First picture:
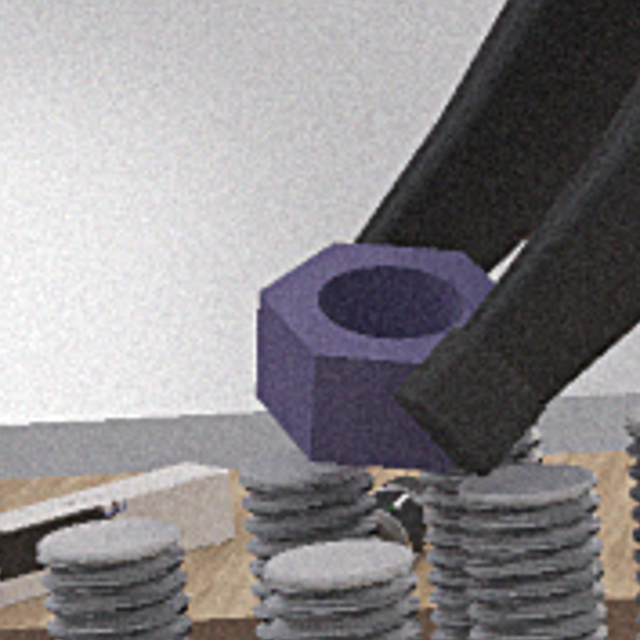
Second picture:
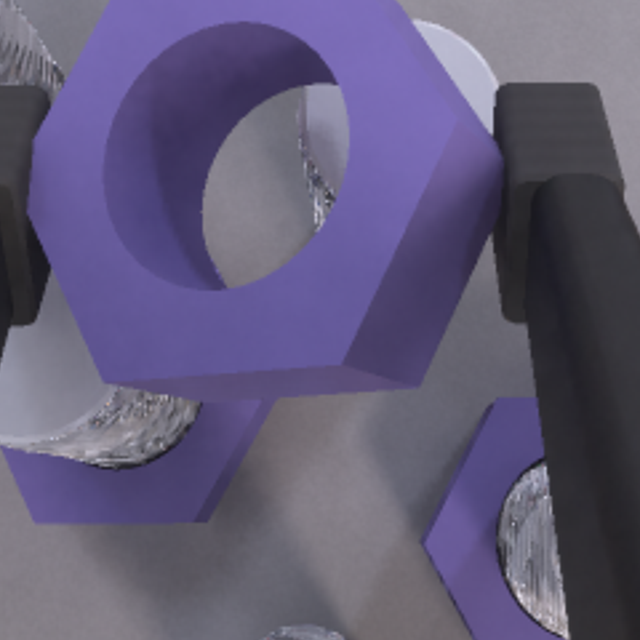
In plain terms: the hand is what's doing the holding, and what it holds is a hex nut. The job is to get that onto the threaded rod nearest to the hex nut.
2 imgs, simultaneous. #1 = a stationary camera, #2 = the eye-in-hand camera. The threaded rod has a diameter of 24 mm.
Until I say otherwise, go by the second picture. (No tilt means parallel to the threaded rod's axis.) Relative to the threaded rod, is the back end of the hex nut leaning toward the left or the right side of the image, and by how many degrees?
Toward the left side, 21 degrees
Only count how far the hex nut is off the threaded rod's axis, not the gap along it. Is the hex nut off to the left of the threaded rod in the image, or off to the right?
It's off to the left.
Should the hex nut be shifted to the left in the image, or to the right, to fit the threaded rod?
It should be shifted to the right.
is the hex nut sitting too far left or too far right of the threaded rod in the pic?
too far left
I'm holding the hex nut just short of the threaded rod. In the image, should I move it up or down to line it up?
up
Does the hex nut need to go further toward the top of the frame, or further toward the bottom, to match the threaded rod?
Further toward the top
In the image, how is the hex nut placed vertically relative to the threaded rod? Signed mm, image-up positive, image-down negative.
-11.5 mm
